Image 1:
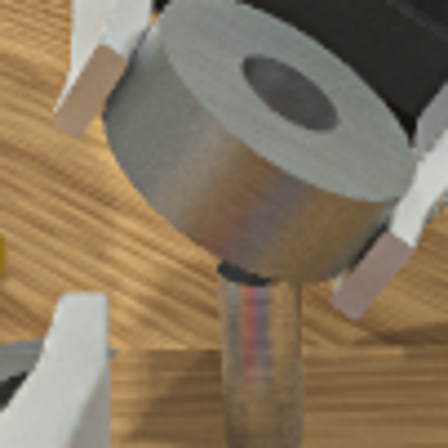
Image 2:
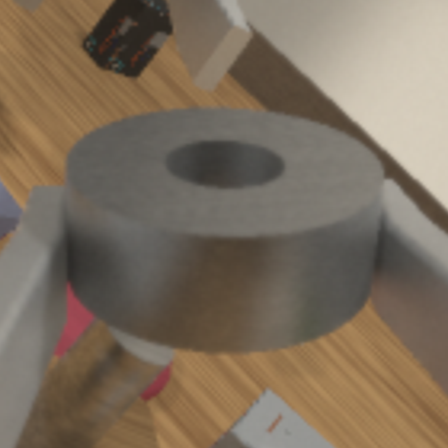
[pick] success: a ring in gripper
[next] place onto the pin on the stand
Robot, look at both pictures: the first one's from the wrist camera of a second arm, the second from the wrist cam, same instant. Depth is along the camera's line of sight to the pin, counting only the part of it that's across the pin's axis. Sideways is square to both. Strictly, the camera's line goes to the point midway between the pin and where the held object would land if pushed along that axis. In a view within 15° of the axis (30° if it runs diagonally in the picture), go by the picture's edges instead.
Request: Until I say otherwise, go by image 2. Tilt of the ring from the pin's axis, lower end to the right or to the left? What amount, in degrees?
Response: right, 33 deg
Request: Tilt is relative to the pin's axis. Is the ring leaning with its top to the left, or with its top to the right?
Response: Top to the left
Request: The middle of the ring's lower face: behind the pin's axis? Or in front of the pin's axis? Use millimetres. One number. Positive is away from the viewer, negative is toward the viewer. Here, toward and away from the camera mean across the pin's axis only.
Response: +3
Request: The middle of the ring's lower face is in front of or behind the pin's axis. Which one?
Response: behind
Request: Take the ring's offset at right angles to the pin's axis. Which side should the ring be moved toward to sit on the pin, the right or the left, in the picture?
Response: left
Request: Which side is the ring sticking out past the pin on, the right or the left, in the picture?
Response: right
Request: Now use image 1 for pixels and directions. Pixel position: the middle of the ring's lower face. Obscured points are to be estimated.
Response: (230, 177)
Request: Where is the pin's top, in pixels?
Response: (258, 267)
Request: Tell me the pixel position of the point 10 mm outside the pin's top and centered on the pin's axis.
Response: (256, 213)
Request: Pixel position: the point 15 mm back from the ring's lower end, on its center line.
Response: (278, 110)
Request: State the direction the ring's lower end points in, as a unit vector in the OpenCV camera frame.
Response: [-0.51, 0.72, 0.47]
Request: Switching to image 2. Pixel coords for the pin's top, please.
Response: (138, 332)
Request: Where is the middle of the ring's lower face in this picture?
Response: (220, 270)
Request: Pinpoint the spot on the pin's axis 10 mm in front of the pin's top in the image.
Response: (174, 290)
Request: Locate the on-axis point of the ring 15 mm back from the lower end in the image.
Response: (224, 185)
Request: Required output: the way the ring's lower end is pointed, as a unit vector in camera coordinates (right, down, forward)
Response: [-0.02, 0.94, 0.34]
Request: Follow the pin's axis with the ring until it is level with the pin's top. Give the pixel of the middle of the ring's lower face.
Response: (158, 340)
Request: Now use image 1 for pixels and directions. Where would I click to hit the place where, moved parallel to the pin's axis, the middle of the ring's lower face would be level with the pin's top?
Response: (234, 268)
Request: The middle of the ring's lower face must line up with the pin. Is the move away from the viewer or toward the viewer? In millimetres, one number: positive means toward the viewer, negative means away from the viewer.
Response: 0
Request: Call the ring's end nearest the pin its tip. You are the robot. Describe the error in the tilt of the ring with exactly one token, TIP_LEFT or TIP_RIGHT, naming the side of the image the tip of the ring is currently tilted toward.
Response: TIP_LEFT
